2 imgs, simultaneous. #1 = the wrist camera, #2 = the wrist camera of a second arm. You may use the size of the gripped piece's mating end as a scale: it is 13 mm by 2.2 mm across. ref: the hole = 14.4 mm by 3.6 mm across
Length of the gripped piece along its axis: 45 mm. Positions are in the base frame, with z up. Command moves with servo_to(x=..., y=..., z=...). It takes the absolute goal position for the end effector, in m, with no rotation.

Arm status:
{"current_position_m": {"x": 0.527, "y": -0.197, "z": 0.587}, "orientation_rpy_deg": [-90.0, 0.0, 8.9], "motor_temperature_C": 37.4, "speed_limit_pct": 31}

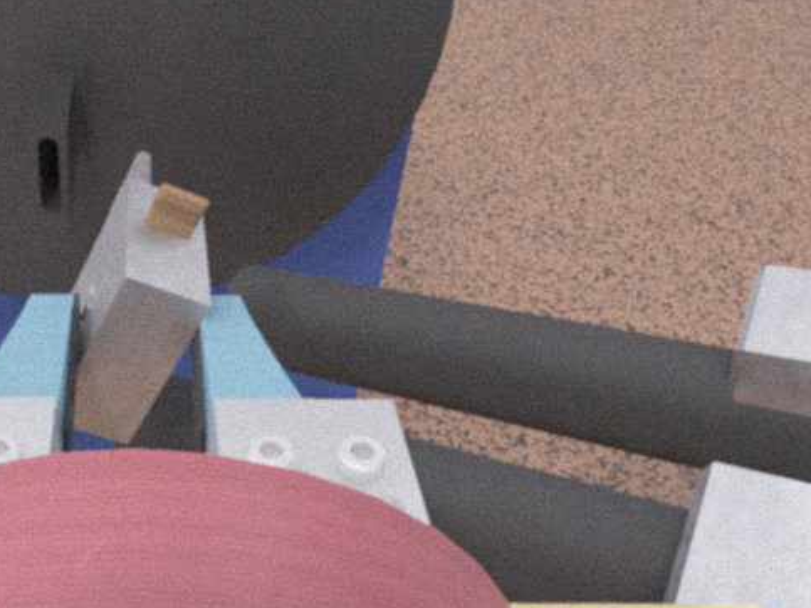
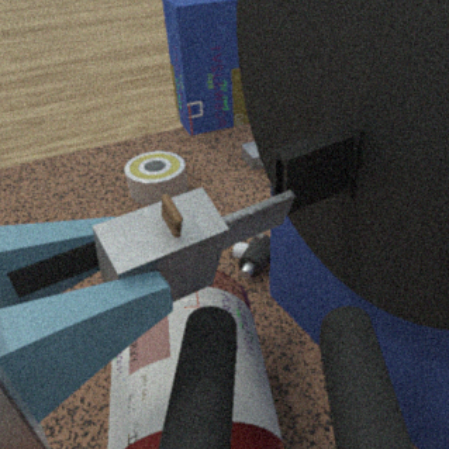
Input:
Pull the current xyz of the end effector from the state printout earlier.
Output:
{"x": 0.527, "y": -0.197, "z": 0.587}
